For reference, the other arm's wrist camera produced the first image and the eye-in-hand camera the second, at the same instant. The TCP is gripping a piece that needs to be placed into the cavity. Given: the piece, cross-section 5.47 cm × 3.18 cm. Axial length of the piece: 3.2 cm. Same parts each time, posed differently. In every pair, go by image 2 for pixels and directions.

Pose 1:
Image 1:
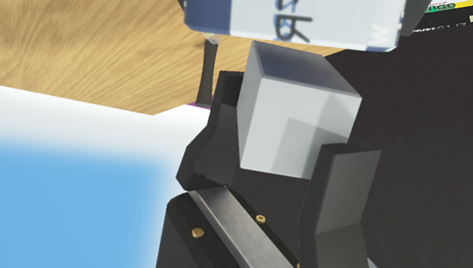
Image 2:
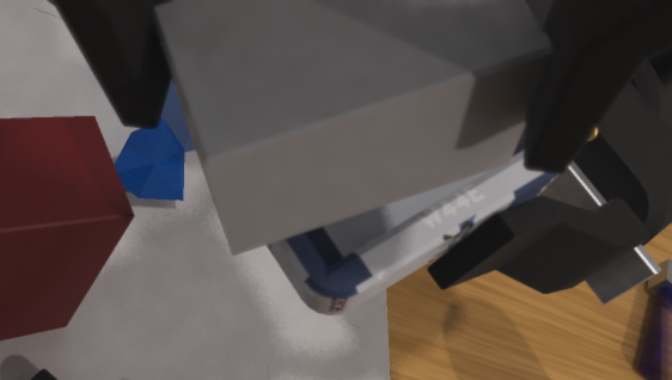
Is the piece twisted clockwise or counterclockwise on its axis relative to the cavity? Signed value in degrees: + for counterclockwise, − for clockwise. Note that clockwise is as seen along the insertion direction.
-13

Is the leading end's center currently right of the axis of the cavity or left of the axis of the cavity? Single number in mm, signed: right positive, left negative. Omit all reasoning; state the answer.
-10.1

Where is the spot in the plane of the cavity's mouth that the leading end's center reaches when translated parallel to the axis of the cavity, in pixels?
x=335, y=175

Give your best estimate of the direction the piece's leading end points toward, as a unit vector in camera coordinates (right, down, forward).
[0.07, 0.38, 0.92]

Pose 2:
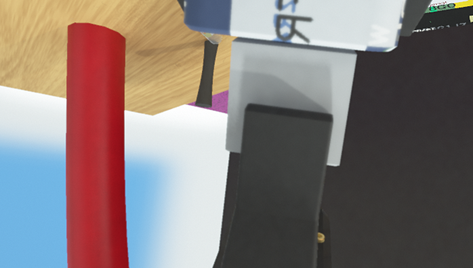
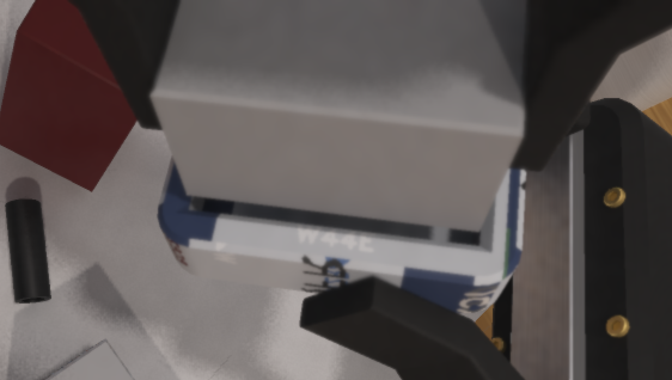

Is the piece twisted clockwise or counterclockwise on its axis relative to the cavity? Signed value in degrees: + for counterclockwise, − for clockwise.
0

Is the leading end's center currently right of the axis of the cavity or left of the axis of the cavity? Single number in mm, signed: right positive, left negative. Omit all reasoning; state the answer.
-0.3

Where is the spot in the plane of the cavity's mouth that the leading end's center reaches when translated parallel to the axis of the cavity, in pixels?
x=341, y=148

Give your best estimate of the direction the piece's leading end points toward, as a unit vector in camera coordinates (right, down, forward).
[0.06, 0.37, 0.93]

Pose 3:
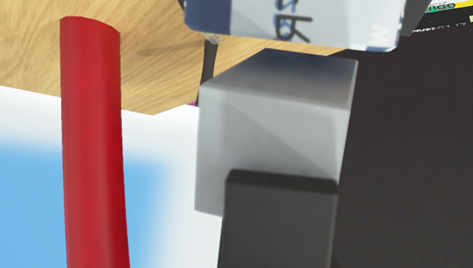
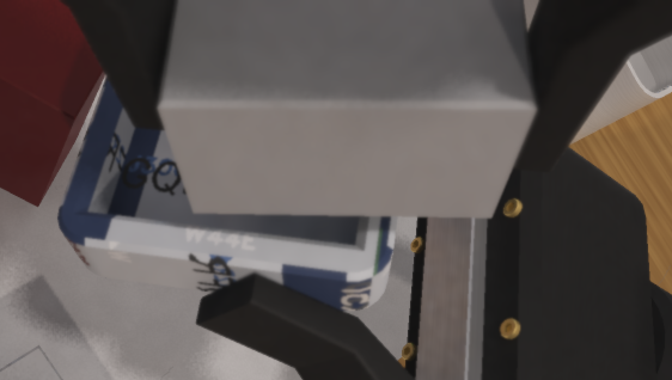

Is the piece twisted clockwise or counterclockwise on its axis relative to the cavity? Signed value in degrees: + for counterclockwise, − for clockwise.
+7

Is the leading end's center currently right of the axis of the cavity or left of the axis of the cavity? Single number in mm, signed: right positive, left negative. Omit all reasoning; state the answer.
+21.9

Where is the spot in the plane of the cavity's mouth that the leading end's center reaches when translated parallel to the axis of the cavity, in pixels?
x=340, y=172

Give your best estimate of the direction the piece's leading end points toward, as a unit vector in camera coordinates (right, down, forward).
[0.06, 0.42, 0.90]

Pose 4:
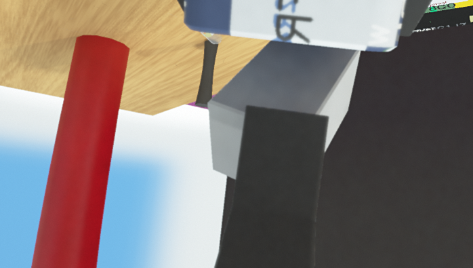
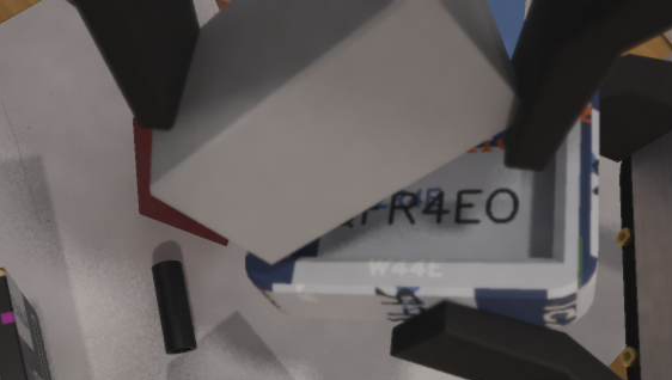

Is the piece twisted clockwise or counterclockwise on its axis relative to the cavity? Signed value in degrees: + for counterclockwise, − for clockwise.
+18

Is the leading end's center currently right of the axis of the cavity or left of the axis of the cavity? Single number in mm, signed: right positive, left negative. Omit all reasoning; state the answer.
-2.8

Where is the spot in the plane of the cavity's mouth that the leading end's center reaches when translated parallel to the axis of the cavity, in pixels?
x=392, y=178

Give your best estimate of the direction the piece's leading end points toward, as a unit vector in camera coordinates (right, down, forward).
[0.67, 0.37, 0.64]
